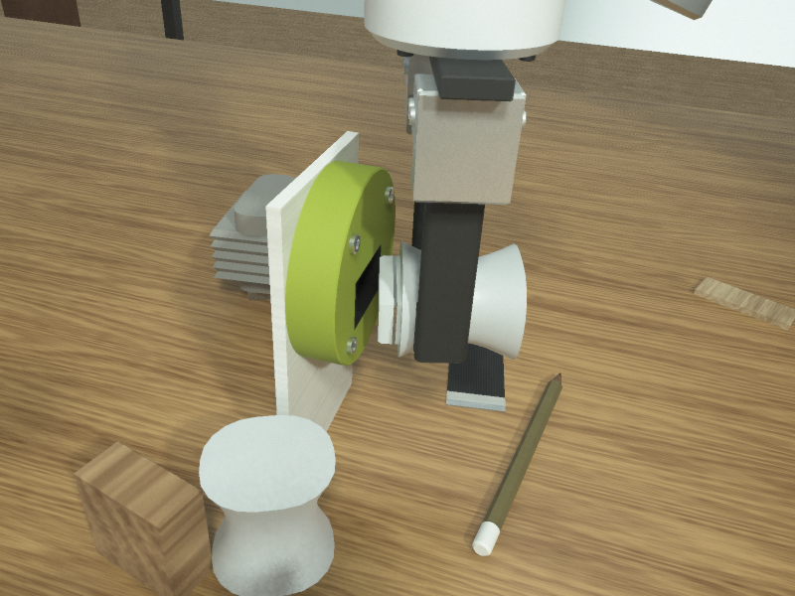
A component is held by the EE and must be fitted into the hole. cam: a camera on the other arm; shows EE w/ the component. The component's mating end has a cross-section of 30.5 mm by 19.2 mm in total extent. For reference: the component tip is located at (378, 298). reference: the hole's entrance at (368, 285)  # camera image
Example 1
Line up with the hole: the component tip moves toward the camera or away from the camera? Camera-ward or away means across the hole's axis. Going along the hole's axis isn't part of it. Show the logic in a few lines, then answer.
Tip at (378, 298), hole at (368, 285)
Gap along the axis ≈ 4.4 mm
Pushed straight in, it lands at (367, 296)
Its miss has a component of 1.7 px away from the camera
Scale that way ≈ 0.62 px/mm
Offset = 1.7 / 0.62 = 2.7 mm
Final answer: toward

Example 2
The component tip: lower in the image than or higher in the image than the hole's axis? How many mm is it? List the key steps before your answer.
Tip at (378, 298), hole at (368, 285)
Gap along the axis ≈ 4.4 mm
Pushed straight in, it lands at (367, 296)
Its miss has a component of 10.3 px down in the image
Scale that way ≈ 2.6 px/mm
Offset = 10.3 / 2.6 = 4.0 mm
Final answer: 4.0 mm lower

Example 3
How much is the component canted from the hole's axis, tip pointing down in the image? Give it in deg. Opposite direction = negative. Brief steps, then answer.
Tip at (378, 298)
50 mm back along its center line: (507, 301)
If it were straight, that would be at (507, 324)
The difference has a component of 22.5 px up in the image
At about 2.63 px/mm, that's 22.5 / 2.63 = 8.6 mm
Its rear end leans asin(8.6 / 50) = 10° that way, so its tip points down in the image
Final answer: 10

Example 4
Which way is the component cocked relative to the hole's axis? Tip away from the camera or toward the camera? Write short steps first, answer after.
If it were straight, the component would be seen about 77° from end-on
It's seen about 91° from end-on
Its rear end leans 91 - 77 = 14° away from the camera, so its tip points toward the camera
Final answer: toward

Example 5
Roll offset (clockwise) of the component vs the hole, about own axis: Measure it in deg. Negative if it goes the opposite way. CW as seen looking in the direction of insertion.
-6

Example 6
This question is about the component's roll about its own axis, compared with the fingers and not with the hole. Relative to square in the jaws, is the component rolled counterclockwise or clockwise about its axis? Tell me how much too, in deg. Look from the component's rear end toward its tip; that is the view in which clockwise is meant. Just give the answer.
6° counterclockwise

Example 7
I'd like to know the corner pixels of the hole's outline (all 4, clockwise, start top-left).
(381, 243), (378, 288), (354, 331), (355, 283)

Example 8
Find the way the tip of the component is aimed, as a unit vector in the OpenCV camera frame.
[-1.00, -0.02, -0.04]

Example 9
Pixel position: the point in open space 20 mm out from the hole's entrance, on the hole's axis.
(418, 295)

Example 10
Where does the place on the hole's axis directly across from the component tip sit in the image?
(379, 288)
